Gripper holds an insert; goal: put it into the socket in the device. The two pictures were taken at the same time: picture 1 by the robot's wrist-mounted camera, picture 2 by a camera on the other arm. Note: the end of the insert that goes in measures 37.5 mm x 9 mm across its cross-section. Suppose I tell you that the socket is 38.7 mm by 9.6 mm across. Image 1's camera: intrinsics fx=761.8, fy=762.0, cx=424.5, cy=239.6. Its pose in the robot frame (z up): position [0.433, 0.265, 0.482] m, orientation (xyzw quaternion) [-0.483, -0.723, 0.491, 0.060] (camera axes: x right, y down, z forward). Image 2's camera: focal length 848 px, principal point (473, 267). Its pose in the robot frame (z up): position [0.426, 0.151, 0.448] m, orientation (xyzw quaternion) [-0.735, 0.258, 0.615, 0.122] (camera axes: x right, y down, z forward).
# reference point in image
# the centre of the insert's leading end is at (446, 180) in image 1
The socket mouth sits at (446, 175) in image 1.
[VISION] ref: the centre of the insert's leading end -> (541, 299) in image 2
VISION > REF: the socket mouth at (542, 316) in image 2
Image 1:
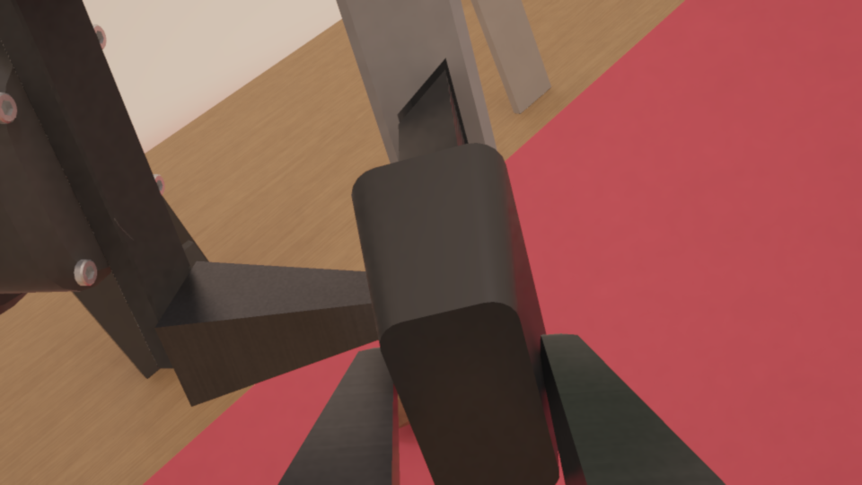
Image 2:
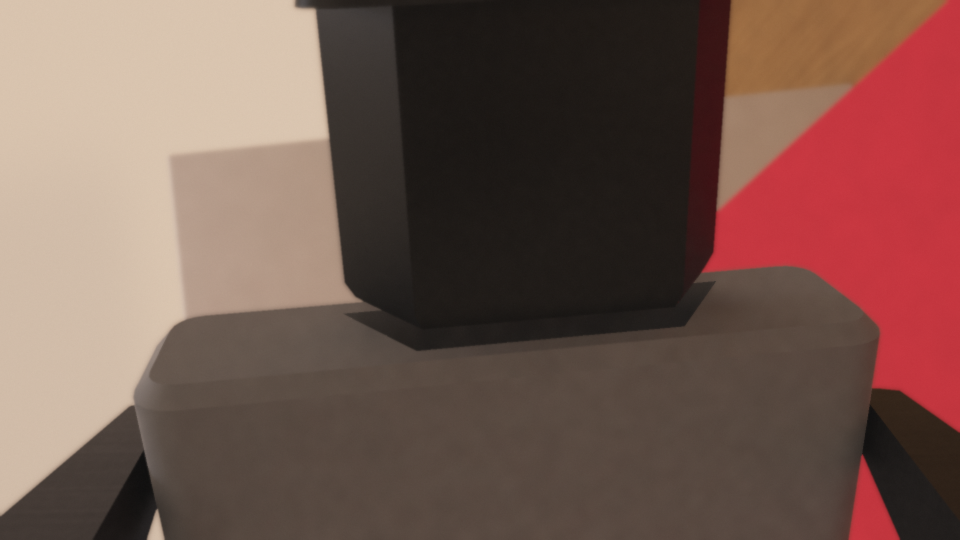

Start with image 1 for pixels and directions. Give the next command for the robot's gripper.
It's lined up and straight, so push it straight in.

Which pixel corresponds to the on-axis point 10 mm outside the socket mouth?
(450, 206)

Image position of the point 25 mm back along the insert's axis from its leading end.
(457, 270)

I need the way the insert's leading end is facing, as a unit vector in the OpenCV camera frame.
[-0.04, -0.55, 0.84]

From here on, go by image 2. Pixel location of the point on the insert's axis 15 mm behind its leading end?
(539, 145)

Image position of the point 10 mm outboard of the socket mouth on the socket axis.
(541, 218)

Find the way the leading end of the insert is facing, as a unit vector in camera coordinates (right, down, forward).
[0.04, 0.93, 0.37]

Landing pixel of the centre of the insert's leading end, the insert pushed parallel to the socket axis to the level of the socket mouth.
(541, 317)

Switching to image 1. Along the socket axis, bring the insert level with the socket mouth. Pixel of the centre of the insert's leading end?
(445, 175)

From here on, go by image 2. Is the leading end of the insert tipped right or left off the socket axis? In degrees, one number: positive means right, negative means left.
0
